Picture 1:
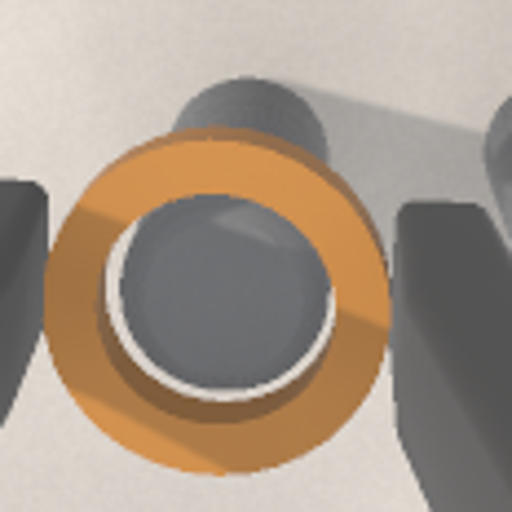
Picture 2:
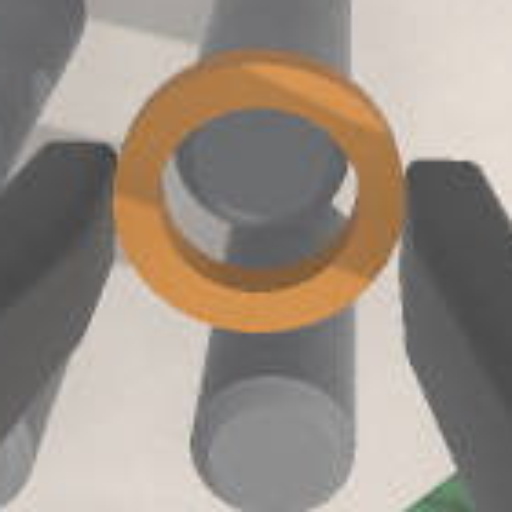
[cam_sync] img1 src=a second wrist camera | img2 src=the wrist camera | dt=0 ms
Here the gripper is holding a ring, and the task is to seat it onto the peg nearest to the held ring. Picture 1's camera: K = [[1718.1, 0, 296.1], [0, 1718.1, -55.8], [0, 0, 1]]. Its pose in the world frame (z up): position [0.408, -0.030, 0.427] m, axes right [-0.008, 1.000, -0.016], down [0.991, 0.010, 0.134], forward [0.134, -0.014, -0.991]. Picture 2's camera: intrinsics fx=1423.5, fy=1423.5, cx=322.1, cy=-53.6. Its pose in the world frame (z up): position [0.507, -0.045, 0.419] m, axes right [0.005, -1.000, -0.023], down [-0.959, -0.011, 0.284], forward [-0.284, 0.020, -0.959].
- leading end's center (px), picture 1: (221, 290)
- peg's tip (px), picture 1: (223, 299)
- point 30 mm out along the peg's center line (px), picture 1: (193, 472)
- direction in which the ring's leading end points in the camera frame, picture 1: [0.06, -0.15, 0.99]
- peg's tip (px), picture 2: (260, 159)
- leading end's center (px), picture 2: (260, 181)
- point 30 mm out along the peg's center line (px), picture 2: (233, 341)
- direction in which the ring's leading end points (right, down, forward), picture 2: [-0.02, -0.27, 0.96]
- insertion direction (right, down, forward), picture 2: [0.02, -0.28, 0.96]
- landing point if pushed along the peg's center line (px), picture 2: (261, 173)
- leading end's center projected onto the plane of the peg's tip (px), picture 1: (222, 282)

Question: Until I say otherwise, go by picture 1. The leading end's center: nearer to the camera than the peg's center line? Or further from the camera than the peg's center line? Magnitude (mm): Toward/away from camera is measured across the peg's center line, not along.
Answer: 1.3 mm nearer

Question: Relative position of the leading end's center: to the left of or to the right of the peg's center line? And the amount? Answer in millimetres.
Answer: 0.3 mm left

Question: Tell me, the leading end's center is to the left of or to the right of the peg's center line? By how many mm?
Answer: 0.3 mm left

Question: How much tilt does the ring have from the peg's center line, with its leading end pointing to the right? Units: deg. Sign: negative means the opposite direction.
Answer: 2

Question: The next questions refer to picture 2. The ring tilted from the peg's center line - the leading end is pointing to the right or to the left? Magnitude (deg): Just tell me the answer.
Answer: 3° left

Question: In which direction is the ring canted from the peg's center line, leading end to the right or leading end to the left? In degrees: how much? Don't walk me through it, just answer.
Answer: 3° left
